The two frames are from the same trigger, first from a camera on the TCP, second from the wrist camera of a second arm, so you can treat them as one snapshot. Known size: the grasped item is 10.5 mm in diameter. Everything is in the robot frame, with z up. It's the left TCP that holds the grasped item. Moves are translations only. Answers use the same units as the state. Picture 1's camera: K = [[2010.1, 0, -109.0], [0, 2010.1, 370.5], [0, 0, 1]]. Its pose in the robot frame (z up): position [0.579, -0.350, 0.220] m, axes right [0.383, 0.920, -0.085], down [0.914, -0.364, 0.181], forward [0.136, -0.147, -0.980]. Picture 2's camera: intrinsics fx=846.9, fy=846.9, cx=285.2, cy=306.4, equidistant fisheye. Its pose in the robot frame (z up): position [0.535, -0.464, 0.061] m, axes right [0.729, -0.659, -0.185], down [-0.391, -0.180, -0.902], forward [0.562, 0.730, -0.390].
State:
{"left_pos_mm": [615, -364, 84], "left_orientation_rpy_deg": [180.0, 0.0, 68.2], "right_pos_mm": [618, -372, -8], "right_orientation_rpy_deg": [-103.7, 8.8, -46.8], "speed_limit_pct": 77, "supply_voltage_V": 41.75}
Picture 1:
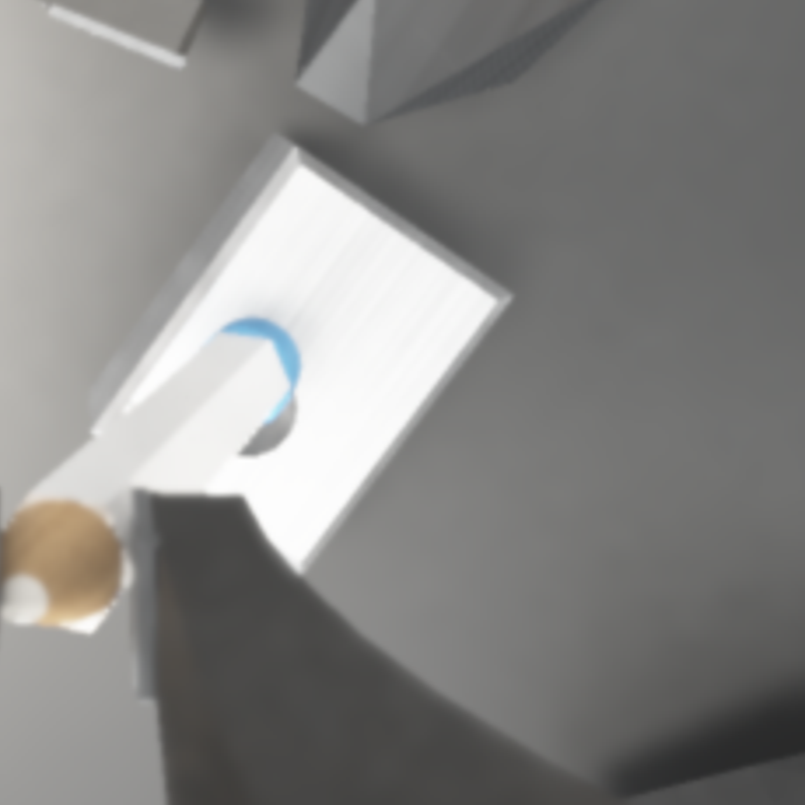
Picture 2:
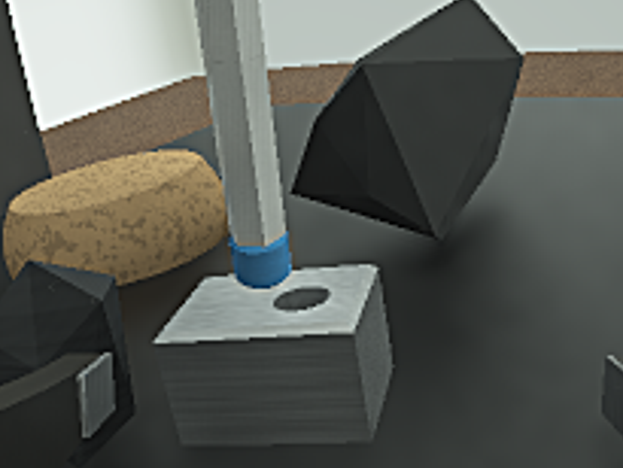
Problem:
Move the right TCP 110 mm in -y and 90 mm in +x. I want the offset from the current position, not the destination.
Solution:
[90, -110, 0]
